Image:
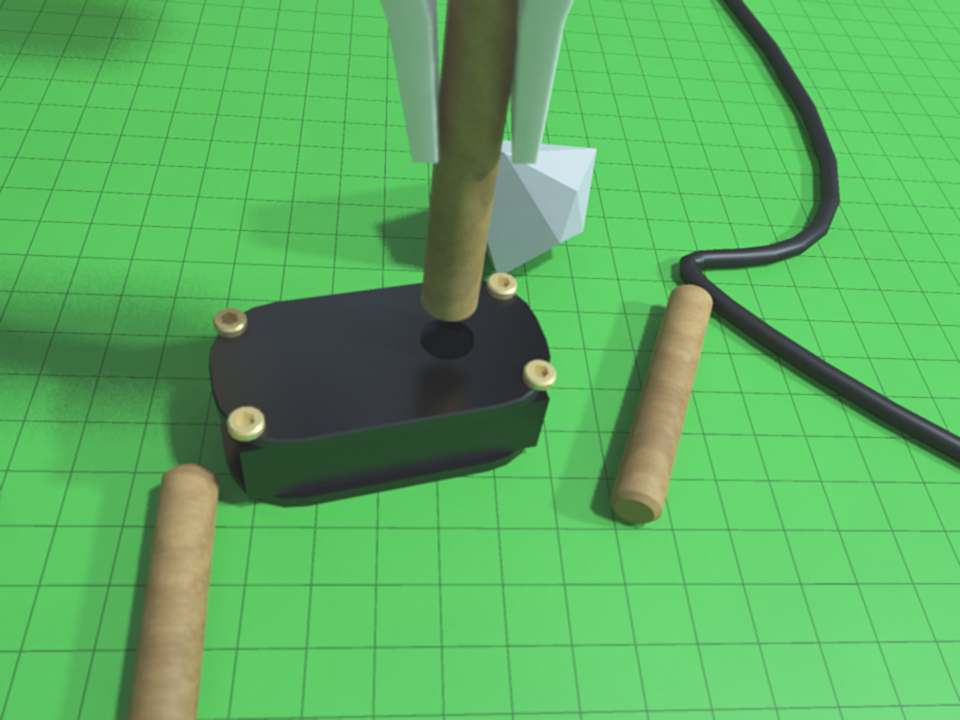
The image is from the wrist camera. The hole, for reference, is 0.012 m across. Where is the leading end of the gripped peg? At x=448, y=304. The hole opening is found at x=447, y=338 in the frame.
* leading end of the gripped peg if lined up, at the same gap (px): x=451, y=301
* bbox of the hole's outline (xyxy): [419, 318, 474, 359]
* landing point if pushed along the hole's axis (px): x=444, y=342

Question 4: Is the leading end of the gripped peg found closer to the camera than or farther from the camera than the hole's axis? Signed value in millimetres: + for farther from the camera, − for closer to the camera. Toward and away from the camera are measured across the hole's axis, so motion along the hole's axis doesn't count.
-1.1
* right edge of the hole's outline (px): x=474, y=342
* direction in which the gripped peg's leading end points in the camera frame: [-0.11, 0.64, 0.76]
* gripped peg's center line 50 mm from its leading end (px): x=474, y=92

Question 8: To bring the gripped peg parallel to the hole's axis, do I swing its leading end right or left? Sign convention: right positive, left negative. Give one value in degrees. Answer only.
0
